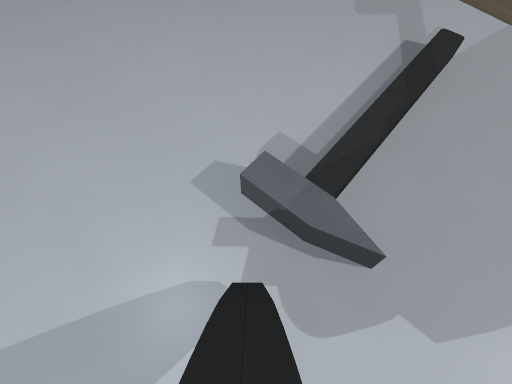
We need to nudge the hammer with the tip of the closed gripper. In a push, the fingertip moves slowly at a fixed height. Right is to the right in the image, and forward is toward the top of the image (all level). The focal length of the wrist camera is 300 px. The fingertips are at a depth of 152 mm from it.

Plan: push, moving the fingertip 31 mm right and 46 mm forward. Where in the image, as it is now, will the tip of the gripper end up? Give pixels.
[302, 207]

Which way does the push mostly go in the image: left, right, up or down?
up

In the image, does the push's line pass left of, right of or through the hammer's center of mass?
Through it

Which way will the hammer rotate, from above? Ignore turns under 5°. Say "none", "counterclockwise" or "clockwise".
none
